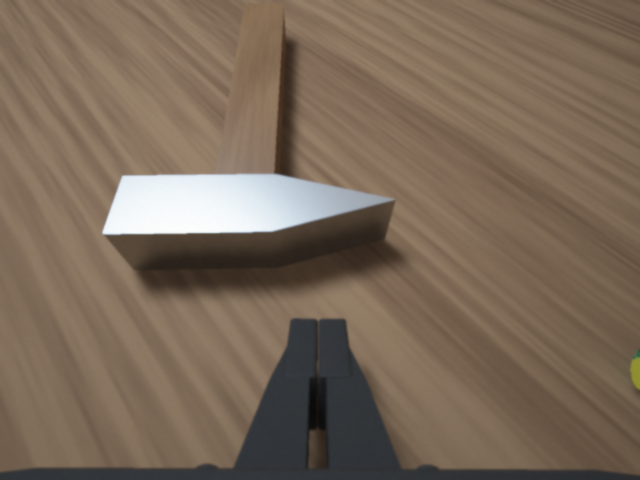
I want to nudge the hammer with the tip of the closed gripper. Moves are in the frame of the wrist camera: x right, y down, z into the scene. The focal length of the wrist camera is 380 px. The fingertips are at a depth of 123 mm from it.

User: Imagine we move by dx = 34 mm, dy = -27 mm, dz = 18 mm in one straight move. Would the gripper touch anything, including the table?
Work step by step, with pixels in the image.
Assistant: Path of the gripper's tip: [318, 342] to [409, 257]
Height above the table: 15 mm to 15 mm
Nothing is in the way.
Answer: No.
